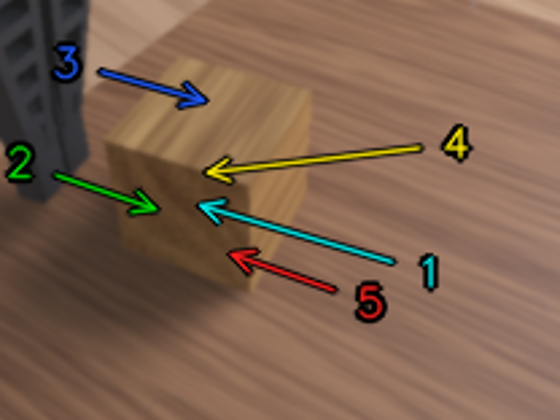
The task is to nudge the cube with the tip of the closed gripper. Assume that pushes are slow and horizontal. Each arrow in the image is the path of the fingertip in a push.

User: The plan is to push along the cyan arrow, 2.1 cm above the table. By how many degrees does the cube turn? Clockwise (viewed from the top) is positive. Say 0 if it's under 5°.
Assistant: 18
